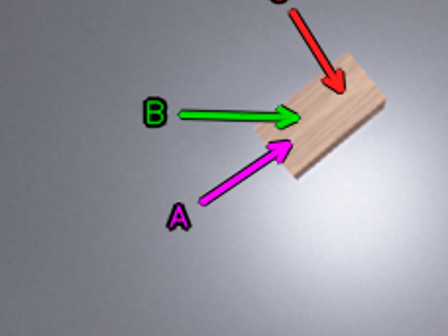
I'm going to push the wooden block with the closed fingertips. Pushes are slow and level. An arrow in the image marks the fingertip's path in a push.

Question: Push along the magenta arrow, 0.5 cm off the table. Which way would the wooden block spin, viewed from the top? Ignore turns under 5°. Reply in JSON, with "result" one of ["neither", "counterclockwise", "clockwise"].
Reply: {"result": "neither"}
